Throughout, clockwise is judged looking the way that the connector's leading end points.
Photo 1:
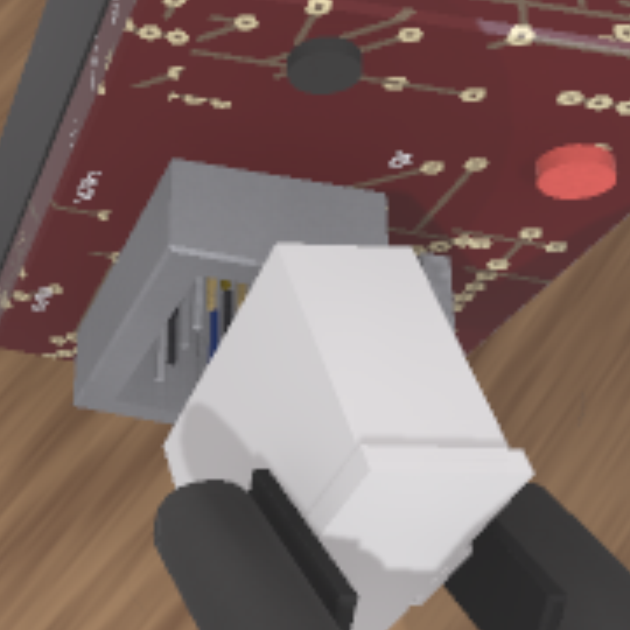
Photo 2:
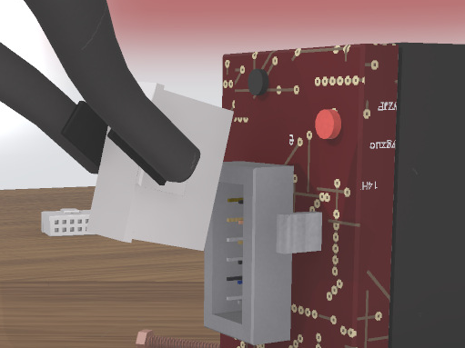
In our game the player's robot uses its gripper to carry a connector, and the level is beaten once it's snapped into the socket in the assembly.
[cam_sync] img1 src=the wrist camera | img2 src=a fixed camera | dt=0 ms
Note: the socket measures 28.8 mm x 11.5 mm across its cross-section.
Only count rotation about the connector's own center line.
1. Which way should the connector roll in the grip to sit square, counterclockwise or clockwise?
counterclockwise

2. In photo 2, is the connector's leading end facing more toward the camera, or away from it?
away

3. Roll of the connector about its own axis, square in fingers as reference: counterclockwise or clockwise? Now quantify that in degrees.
clockwise, 3 degrees
